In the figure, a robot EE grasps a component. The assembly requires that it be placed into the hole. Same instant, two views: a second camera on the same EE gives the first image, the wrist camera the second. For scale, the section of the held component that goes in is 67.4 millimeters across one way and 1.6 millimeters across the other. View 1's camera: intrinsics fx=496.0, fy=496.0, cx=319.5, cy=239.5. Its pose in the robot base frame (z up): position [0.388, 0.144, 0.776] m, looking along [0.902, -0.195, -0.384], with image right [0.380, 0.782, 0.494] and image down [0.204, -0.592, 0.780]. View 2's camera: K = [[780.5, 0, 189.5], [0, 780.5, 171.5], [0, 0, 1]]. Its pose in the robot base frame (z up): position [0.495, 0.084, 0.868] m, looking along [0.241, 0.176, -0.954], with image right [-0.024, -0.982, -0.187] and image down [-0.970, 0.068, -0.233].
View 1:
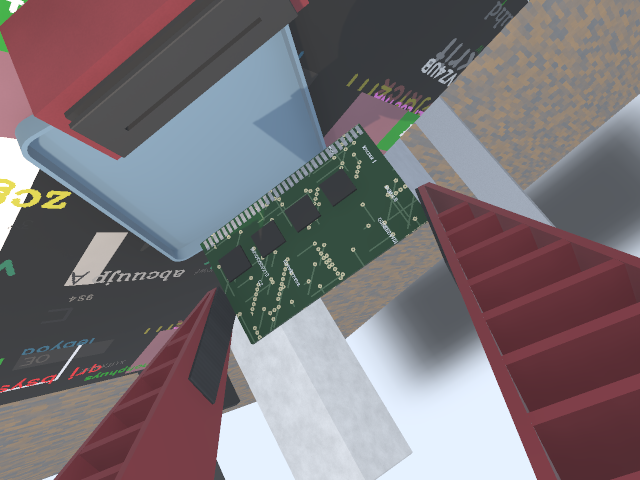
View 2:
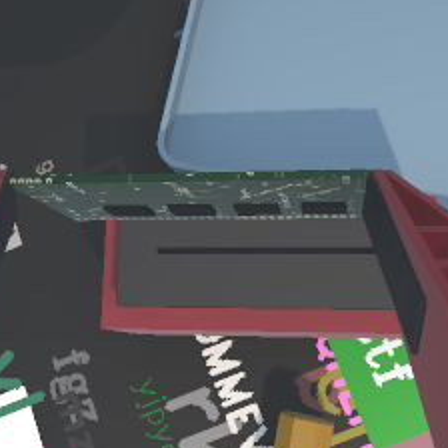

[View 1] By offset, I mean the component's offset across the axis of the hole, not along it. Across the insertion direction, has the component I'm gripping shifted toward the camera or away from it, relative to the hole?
It has shifted toward the camera.

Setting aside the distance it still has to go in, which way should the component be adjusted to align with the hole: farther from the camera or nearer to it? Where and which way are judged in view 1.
Farther

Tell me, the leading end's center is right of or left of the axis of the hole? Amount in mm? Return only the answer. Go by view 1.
right, 5.6 mm

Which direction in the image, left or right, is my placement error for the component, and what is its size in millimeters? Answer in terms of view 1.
Right, 5.6 mm
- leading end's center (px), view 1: (277, 185)
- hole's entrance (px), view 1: (191, 75)
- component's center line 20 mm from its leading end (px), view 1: (306, 232)
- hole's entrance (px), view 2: (264, 250)
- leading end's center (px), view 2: (213, 216)
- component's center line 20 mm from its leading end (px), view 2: (198, 198)
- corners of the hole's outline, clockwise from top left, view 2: (159, 247), (375, 246), (375, 254), (159, 254)
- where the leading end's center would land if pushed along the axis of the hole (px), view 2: (245, 252)
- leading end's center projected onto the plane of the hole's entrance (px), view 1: (202, 65)
